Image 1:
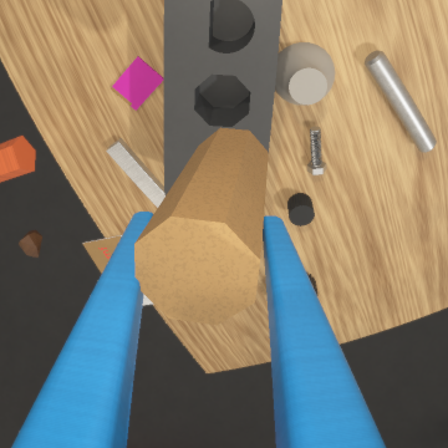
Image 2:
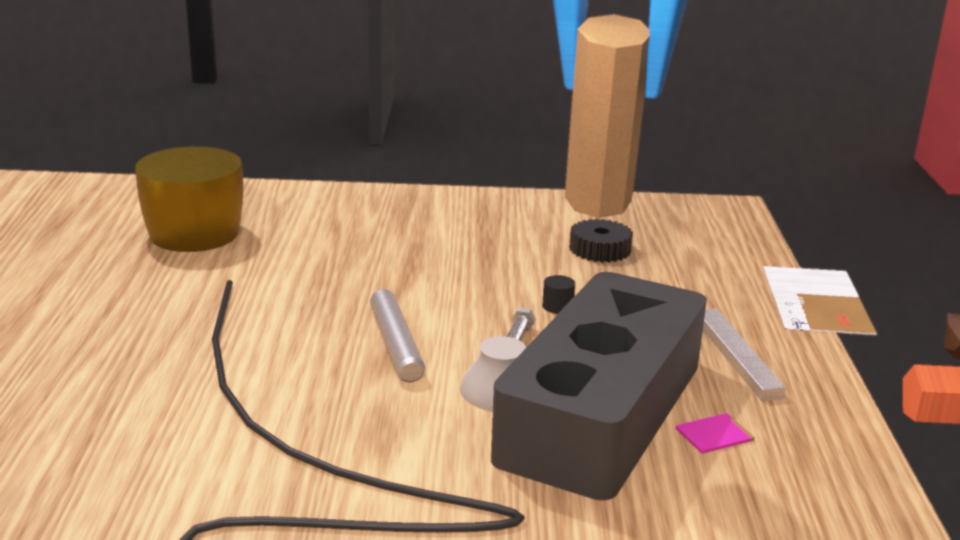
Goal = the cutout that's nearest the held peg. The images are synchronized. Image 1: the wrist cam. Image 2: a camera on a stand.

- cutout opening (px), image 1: [222, 101]
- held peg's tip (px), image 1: [232, 162]
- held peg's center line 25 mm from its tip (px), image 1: [225, 183]
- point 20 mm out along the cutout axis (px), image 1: [220, 114]
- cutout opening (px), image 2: [603, 337]
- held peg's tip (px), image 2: [598, 199]
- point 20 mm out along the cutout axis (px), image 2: [606, 302]
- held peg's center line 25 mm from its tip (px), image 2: [602, 154]
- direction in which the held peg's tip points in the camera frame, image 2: [-0.02, 0.79, 0.61]
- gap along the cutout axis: 74.7 mm
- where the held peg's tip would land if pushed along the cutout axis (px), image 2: [586, 335]
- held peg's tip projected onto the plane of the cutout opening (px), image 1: [236, 99]

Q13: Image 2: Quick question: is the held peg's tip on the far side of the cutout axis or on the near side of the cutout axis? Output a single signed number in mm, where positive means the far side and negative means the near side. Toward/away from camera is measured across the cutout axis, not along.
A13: 1.0

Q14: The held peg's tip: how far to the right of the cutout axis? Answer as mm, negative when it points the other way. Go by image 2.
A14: -8.3

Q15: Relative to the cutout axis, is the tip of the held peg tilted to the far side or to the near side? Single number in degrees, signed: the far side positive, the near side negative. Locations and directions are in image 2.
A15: 12

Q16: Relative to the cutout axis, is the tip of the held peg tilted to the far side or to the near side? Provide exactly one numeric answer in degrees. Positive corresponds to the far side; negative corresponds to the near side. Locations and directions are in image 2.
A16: 12

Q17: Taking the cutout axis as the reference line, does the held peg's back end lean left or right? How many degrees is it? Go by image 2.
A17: right, 1°
